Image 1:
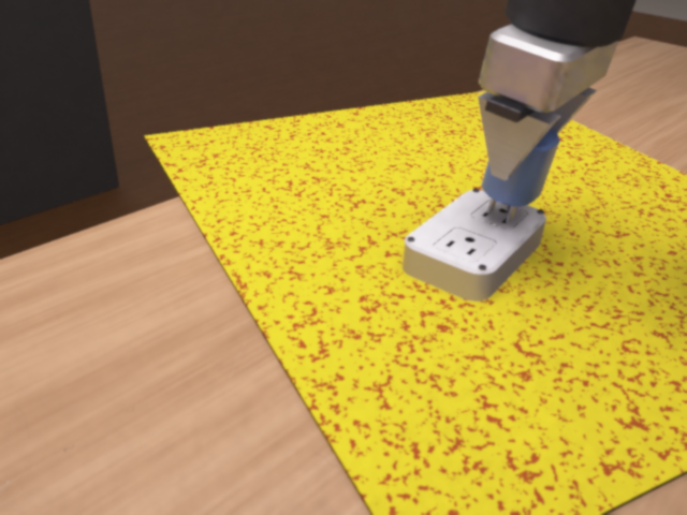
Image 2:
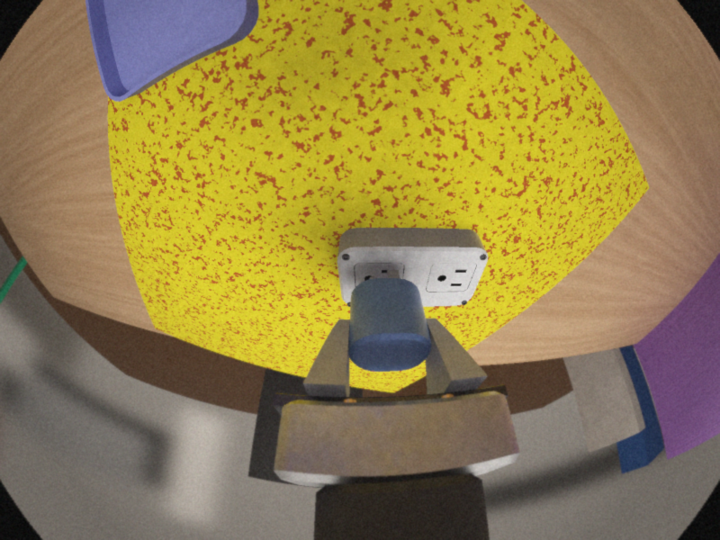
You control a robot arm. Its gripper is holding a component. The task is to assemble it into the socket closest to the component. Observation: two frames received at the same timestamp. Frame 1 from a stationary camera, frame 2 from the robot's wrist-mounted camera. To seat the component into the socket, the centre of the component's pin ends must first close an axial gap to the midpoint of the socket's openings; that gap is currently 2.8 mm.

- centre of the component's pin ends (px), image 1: (503, 213)
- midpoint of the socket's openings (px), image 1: (499, 214)
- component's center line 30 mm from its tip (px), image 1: (517, 169)
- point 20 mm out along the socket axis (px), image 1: (505, 184)
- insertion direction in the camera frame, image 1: [-0.04, 0.84, 0.54]
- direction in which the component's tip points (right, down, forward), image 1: [-0.12, 0.79, 0.60]
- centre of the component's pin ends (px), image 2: (383, 278)
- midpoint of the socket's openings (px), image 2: (378, 278)
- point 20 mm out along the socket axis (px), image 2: (379, 305)
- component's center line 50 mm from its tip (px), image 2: (390, 351)
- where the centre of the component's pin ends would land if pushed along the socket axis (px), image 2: (383, 275)
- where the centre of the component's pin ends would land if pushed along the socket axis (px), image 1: (502, 217)
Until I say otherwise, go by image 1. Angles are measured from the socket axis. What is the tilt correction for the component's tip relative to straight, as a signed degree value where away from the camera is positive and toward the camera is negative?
-3°
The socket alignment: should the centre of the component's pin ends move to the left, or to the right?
left
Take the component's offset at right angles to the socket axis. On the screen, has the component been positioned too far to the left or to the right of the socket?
It has been positioned too far to the right.
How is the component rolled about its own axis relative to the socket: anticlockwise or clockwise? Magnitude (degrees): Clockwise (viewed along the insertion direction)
clockwise, 1°
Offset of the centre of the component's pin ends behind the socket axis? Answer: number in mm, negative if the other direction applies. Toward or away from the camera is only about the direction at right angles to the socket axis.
-3.2
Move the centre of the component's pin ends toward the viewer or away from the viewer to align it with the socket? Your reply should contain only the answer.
away
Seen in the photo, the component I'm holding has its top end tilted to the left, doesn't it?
No
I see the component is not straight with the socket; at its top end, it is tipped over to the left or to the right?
It is tipped to the right.
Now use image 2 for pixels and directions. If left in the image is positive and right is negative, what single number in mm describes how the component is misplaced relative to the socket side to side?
-2.6 mm
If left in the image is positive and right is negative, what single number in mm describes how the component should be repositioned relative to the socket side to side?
+2.6 mm
